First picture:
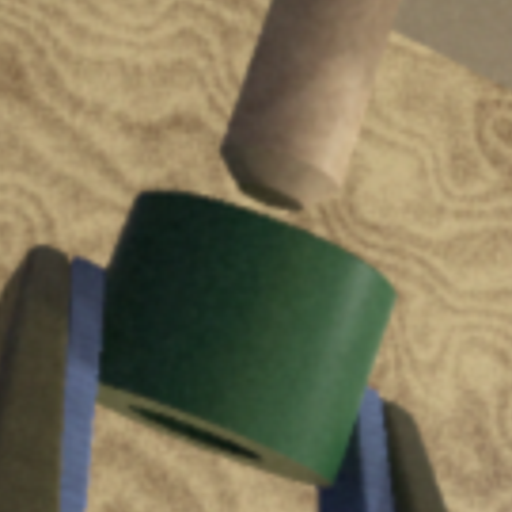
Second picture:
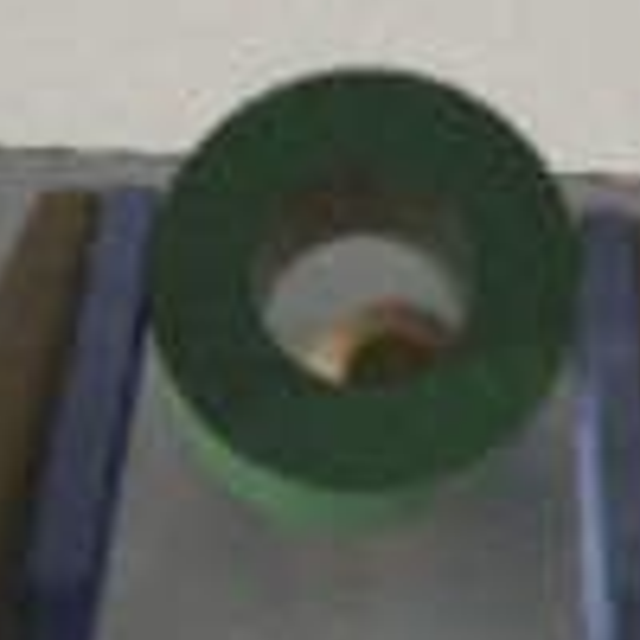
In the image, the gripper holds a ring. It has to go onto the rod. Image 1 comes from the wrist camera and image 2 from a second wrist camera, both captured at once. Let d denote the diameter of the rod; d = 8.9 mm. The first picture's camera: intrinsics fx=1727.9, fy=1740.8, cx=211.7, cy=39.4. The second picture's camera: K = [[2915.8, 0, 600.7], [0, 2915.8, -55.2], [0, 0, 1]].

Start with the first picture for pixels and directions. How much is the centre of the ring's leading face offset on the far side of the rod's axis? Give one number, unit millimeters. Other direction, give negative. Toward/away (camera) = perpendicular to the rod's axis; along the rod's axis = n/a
2.3
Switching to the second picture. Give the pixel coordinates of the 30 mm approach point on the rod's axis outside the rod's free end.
(388, 281)
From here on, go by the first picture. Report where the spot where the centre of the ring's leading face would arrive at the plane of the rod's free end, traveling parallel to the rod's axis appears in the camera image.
(277, 208)
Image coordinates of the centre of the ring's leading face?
(265, 245)
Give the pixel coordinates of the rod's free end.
(270, 197)
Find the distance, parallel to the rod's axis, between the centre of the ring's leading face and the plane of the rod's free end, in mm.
2.8 mm
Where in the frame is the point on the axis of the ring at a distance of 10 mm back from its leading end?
(215, 380)
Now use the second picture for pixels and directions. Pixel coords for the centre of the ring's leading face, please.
(362, 335)
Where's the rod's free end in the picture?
(390, 381)
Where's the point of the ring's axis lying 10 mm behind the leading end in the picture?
(364, 292)
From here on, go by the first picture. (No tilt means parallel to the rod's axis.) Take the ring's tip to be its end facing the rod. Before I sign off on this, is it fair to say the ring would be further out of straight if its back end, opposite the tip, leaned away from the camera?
Yes
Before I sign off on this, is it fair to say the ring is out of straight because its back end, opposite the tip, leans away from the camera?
Yes
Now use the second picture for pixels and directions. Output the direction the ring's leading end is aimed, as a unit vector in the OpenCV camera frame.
[-0.09, 0.33, 0.94]
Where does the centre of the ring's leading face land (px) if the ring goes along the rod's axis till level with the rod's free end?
(362, 343)
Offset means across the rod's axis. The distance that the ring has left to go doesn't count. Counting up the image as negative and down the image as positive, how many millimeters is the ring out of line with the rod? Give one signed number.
-1.9 mm
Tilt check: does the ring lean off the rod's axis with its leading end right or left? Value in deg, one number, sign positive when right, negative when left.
-1
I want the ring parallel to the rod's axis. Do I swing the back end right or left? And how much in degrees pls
Left, 1 deg
